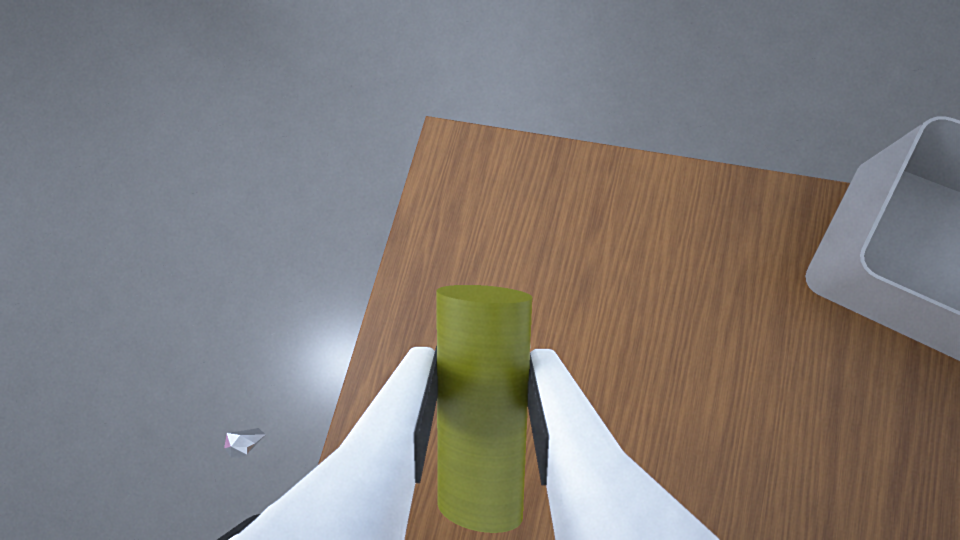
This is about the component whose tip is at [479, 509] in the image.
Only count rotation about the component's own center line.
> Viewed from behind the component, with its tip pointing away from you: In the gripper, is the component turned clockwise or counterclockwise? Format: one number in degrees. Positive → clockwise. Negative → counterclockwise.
19
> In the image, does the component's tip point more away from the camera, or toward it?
Away
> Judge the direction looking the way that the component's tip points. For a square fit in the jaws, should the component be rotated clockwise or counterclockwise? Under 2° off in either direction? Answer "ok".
Counterclockwise
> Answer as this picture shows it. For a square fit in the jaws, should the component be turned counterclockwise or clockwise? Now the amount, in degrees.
Counterclockwise, 19°
